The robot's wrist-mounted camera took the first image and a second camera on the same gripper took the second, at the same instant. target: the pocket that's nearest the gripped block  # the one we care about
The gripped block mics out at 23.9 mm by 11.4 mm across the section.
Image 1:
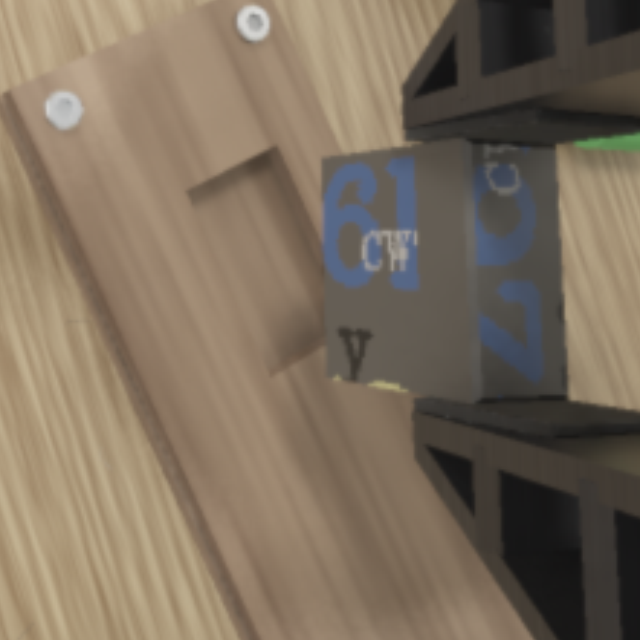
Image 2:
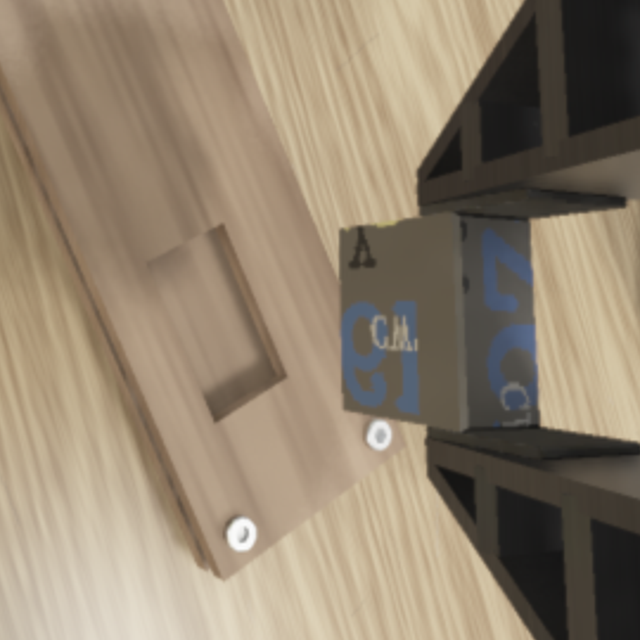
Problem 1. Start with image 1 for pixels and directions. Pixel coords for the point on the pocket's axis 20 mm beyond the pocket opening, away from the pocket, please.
[362, 258]
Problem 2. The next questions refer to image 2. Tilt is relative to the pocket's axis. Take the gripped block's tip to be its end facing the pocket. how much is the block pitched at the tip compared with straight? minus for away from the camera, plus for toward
-3°
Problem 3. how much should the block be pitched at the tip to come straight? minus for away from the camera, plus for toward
+3°
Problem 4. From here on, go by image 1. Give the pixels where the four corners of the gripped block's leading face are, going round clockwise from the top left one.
[322, 163], [396, 168], [403, 369], [327, 371]
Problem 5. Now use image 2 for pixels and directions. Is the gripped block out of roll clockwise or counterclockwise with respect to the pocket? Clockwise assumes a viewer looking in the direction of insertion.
Clockwise
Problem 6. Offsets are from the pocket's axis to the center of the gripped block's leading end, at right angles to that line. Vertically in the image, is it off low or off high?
High
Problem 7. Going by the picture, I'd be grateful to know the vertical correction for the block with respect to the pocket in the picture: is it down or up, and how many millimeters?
Down, 1.1 mm
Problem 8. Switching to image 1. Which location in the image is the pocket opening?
[274, 259]
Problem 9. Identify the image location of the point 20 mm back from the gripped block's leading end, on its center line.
[508, 269]
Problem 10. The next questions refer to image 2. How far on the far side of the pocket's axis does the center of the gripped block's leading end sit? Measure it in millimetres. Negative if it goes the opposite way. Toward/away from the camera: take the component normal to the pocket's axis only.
6.3
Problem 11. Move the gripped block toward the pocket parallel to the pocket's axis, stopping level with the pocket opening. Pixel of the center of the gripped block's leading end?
[251, 316]
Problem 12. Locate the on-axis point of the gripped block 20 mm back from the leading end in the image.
[490, 320]
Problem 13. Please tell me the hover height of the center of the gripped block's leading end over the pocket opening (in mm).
28.8 mm
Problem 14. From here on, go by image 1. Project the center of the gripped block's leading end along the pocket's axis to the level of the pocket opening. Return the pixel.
[234, 265]
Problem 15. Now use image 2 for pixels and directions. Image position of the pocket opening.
[219, 321]
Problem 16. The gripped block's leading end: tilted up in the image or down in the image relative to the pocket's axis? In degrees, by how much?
0°
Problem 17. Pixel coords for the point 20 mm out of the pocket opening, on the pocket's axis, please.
[294, 324]
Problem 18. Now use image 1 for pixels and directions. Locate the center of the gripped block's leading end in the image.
[362, 266]
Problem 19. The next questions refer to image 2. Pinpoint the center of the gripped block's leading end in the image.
[372, 318]
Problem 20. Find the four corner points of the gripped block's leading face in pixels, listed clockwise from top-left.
[339, 233], [401, 237], [406, 403], [343, 405]
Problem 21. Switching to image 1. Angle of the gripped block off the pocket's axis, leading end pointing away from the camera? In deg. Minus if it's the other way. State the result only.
-3
